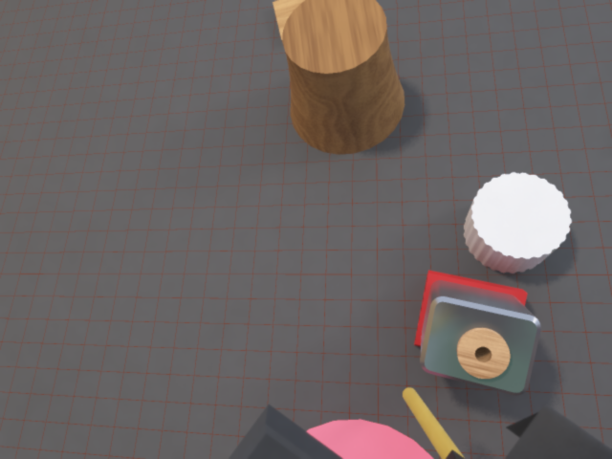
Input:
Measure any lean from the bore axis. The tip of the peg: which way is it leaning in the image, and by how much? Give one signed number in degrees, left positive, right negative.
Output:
16.8°
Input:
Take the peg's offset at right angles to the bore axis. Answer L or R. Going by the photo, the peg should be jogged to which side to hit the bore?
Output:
R
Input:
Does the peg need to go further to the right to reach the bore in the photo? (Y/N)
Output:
Y
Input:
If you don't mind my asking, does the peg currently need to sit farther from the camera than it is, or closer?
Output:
closer
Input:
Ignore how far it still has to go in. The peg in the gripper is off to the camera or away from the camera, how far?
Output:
Away from the camera, 2.6 mm.
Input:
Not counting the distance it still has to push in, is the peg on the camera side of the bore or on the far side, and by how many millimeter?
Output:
On the far side, 2.6 mm.
